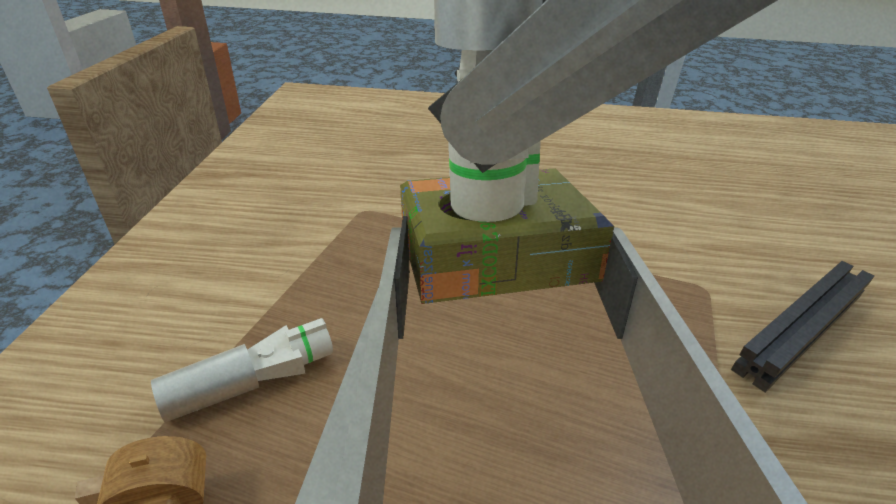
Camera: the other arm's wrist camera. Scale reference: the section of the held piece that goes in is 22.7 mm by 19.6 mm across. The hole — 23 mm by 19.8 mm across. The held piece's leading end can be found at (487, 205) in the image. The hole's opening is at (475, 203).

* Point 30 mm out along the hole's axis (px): (478, 91)
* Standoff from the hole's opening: 0.5 mm
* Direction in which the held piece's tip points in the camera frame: [0.04, 0.85, 0.53]
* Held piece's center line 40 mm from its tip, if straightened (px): (494, 46)
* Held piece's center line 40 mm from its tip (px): (487, 47)
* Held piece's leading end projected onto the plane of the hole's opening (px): (487, 206)
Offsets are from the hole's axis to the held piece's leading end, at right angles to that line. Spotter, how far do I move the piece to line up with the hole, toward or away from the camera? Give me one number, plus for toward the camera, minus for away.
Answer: -2.1 mm
